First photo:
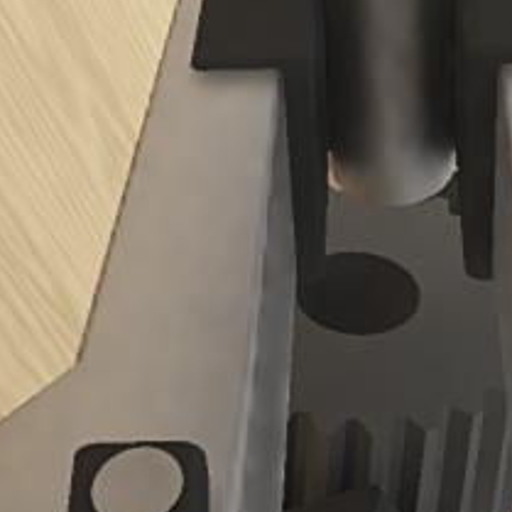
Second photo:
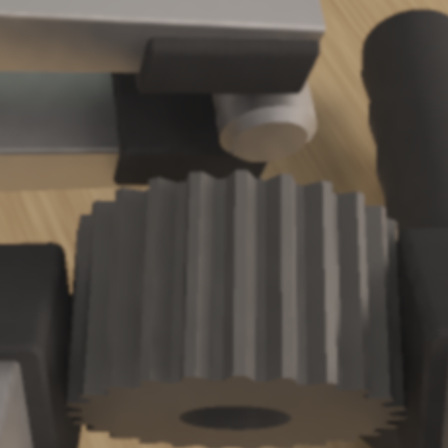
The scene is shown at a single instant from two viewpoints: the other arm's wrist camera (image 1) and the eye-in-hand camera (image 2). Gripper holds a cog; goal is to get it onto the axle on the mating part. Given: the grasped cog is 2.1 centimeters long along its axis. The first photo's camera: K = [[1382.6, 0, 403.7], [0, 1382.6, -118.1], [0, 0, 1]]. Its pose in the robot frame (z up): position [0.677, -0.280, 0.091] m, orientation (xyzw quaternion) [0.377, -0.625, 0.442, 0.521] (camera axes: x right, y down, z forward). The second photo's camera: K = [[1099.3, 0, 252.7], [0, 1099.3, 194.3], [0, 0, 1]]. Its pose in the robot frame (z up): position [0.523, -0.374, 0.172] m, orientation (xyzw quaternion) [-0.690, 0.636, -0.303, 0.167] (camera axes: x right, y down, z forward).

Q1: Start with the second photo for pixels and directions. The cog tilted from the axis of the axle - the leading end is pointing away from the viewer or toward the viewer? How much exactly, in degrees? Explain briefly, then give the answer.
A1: If it were straight, the cog would be seen about 65° from end-on
It's seen about 69° from end-on
Its rear end leans 69 - 65 = 4° away from the viewer, so its leading end points toward the viewer
Answer: 4° toward
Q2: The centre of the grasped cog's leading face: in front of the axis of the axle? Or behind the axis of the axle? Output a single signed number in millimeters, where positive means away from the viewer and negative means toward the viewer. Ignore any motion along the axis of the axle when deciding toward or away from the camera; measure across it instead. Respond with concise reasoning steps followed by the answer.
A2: The second photo: leading end at [237, 237], axle at [270, 142]
The first photo: leading end at [357, 291], axle at [392, 172]
Let g be the gap along the axis, d the offset away from the second photo's camera, and s the offset to the right in the second photo
s ≈ -5.7 mm
In the second photo it looks 10.2 mm out along the axis: 0.87 g + 0.5 d + 0.01 s = 10.2
In the first photo it looks -3.7 mm across the axis (right is positive): -0.95 d + 0.31 s = -3.7
Solving: g = 10.6 mm, d = 2.0 mm
Answer: 2.0
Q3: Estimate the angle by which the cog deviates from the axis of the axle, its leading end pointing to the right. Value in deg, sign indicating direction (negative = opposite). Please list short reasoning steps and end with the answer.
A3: Leading end at [237, 237]
20 mm back along its center line: [235, 409]
If it were straight, that would be at [264, 404]
The difference has a component of 29.7 px to the left
At about 9.26 px/mm, that's 29.7 / 9.26 = 3.2 mm
Its rear end leans asin(3.2 / 20) = 9° that way, so its leading end points to the right
Answer: 9
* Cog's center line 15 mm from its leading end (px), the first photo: [345, 413]
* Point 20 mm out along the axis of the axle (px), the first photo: [396, 320]
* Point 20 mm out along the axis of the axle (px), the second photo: [298, 297]
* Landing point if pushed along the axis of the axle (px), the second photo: [224, 158]
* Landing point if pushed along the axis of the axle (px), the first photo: [353, 209]
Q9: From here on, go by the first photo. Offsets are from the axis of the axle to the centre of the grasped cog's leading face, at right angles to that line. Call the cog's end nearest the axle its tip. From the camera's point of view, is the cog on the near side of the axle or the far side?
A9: The near side.
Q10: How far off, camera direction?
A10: 4.7 mm too close to the camera.
